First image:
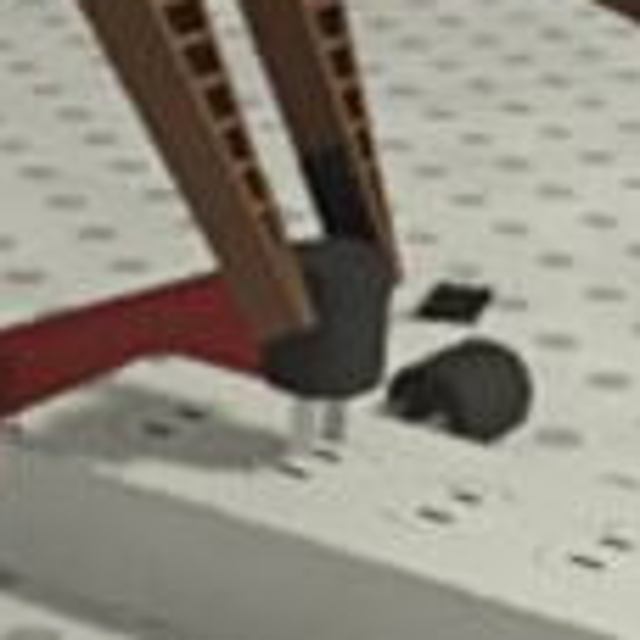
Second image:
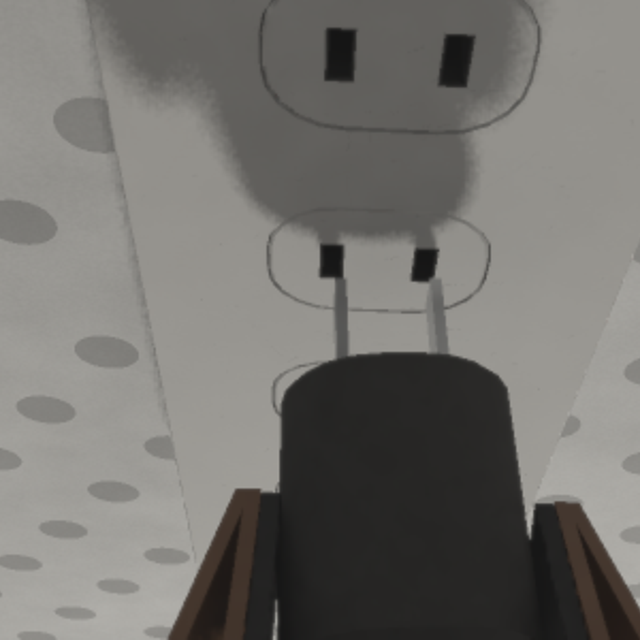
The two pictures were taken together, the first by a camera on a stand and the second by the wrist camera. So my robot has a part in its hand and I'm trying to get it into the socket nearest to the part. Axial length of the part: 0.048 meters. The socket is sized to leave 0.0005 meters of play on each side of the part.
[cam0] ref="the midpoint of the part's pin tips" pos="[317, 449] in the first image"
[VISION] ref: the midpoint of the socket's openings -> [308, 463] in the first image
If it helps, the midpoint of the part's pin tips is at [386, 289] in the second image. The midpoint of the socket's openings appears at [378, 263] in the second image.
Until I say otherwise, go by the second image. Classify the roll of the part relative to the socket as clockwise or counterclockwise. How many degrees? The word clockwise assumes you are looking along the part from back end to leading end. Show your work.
Across its leading end, its midline runs from [334, 289] to [438, 289]
Matched to the socket, that would run from [334, 290] to [438, 289]
So it's rolled about 1° clockwise
Answer: clockwise, 1°
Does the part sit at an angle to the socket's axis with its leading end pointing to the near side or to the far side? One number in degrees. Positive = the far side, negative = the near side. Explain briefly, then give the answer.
Leading end at [386, 289]
30 mm back along its center line: [400, 507]
If it were straight, that would be at [384, 507]
The difference has a component of 0.0 px to the near side
At about 3.47 px/mm, that's 0.0 / 3.47 = 0.0 mm
Its back end leans asin(0.0 / 30) = 0° that way
Answer: 0
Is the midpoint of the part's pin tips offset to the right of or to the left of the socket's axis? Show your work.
Leading end at [386, 289], socket at [378, 263]
Gap along the axis ≈ 3.3 mm
Pushed straight in, it lands at [386, 269]
Its miss has a component of 8.9 px right
Scale that way ≈ 7.28 px/mm
Offset = 8.9 / 7.28 = 1.2 mm
Answer: right
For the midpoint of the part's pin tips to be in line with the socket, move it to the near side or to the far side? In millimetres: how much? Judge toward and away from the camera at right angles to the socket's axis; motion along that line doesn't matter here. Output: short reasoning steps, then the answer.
The second image: leading end at [386, 289], socket at [378, 263]
The first image: leading end at [317, 449], socket at [308, 463]
Let g be the gap along the axis, d the offset away from the second image's camera, and s the offset to the right in the second image
s ≈ 1.2 mm
In the second image it looks 3.5 mm out along the axis: 0.82 g + 0.57 d = 3.5
In the first image it looks 1.8 mm across the axis (right is positive): 0.85 d + 0.52 s = 1.8
Solving: g = 3.3 mm, d = 1.4 mm
Answer: near side, 1.4 mm
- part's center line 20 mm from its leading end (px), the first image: [323, 368]
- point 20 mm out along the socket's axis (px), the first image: [312, 383]
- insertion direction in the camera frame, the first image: [-0.07, 0.95, 0.29]
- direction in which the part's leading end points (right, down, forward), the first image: [-0.10, 0.97, 0.24]
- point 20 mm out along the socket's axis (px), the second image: [375, 397]
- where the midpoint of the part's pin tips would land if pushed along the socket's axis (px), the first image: [316, 462]
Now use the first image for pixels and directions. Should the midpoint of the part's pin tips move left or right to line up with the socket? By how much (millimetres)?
left, 1.8 mm
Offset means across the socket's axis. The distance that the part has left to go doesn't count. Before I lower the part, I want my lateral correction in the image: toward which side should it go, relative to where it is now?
The left.
